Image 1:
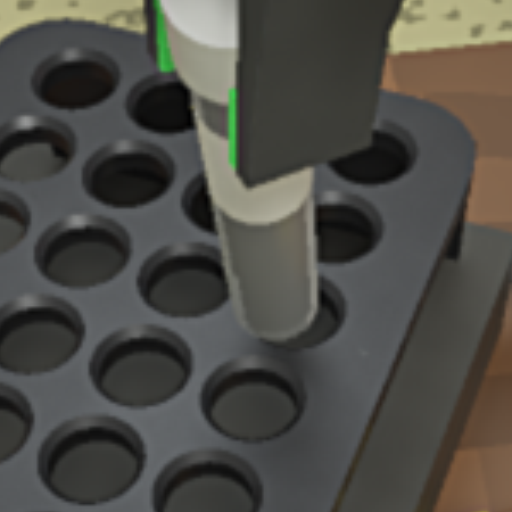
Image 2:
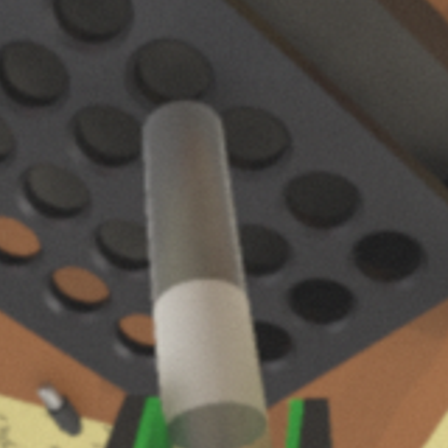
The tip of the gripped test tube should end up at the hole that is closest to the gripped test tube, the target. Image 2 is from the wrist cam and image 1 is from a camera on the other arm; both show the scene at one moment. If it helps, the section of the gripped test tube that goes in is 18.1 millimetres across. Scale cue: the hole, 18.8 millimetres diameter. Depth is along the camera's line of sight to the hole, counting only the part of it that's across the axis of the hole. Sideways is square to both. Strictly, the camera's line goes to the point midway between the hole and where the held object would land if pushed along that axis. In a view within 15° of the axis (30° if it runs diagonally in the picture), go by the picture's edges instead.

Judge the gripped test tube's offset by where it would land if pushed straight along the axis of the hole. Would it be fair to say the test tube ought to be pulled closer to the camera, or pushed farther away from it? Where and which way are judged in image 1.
pushed
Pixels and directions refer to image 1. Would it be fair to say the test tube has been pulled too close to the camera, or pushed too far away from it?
pulled
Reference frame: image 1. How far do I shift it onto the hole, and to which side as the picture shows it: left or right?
4.3 mm to the right
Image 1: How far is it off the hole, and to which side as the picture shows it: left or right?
4.3 mm to the left
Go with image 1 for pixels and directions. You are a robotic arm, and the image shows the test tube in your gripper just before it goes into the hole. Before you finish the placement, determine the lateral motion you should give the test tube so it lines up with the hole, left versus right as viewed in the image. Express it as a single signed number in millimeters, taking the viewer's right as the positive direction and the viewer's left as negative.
+4.3 mm
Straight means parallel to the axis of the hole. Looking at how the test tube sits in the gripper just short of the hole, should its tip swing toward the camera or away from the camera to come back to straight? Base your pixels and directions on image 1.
Its tip should swing 16° toward the camera.
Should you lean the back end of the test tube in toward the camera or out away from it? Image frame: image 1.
away
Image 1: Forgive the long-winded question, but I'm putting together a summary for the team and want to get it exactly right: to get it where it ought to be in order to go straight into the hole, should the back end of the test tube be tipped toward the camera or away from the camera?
Away
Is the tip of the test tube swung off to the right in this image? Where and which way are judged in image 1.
Yes.
